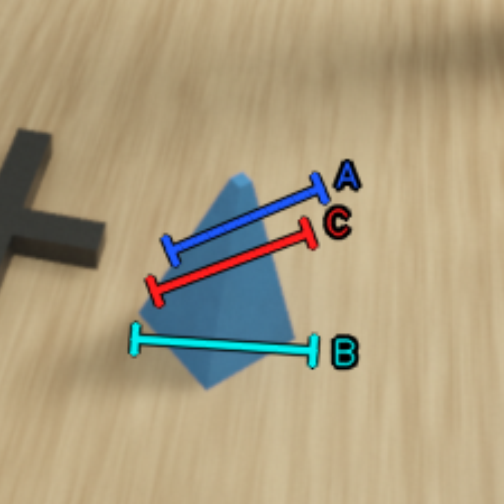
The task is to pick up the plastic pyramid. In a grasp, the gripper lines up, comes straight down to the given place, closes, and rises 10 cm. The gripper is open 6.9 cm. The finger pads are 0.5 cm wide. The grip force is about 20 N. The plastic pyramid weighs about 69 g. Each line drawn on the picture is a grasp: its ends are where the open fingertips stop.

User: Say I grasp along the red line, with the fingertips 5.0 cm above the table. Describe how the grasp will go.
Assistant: It's held firmly, and lifts cleanly.
